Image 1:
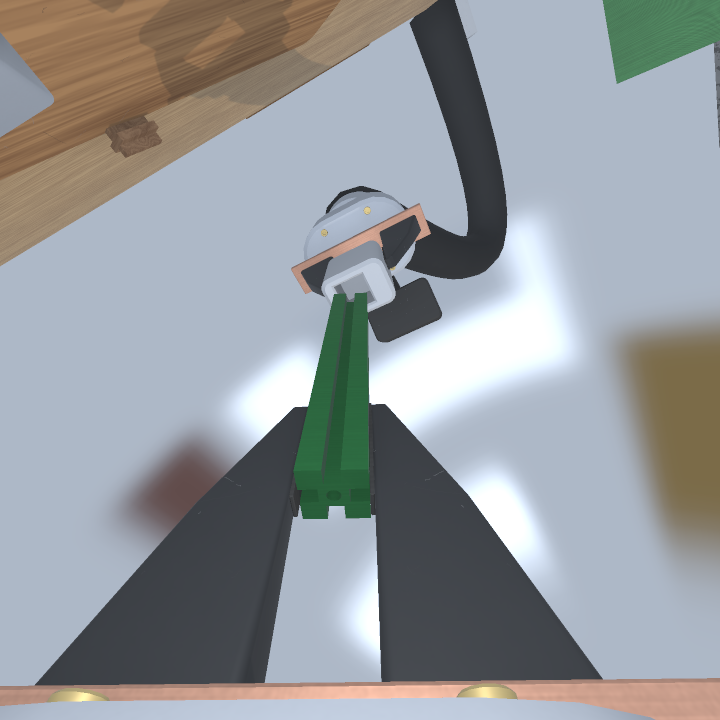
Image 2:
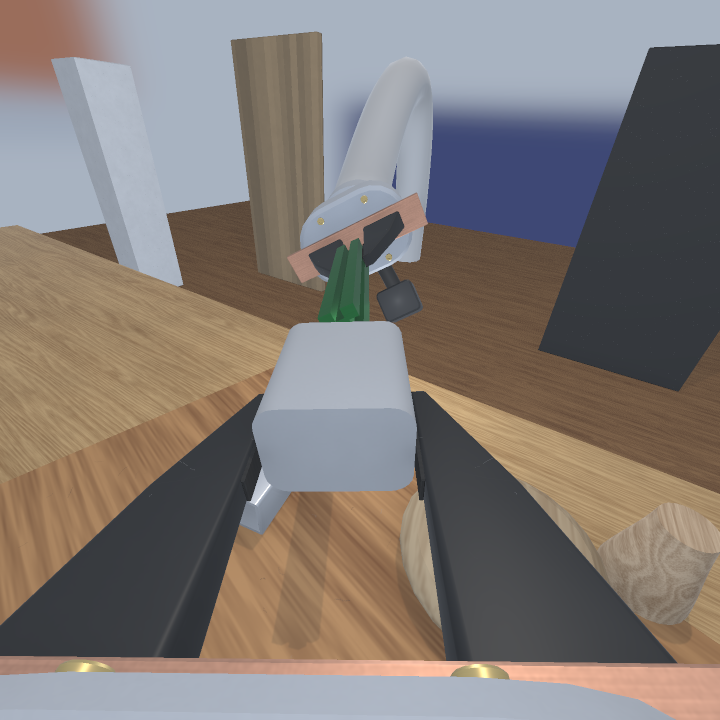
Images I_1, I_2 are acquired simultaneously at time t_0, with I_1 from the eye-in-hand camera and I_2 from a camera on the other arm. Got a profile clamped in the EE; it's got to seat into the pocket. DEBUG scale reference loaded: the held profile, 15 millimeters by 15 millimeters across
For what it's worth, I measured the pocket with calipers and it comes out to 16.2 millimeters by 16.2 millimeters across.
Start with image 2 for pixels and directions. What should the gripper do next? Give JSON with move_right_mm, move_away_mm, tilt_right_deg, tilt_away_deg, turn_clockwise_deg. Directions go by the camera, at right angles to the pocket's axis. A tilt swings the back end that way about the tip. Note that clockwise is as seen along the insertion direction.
{"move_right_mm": -0.5, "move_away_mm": -2.3, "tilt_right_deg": 0, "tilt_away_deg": -1, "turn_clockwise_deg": -23}

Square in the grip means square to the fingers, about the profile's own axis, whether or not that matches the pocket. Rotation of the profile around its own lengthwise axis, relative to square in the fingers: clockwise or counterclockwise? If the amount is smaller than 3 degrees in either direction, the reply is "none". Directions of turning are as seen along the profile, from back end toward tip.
none
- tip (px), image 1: (351, 308)
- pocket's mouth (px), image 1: (354, 294)
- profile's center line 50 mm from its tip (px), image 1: (346, 363)
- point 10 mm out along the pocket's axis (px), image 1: (354, 301)
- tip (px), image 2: (343, 327)
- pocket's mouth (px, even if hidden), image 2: (338, 355)
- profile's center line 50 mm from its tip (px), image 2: (349, 282)
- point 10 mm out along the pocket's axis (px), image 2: (340, 340)
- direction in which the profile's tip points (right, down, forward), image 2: [-0.02, 0.52, -0.85]
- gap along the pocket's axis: 24.6 mm
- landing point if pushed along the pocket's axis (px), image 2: (339, 361)
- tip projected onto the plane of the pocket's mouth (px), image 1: (352, 290)

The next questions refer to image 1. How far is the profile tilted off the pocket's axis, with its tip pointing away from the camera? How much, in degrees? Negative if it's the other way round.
+0.6

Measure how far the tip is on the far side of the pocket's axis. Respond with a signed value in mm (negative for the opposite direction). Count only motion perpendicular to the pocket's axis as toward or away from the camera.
-2.1

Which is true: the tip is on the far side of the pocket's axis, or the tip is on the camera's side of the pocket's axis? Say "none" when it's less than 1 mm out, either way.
camera's side
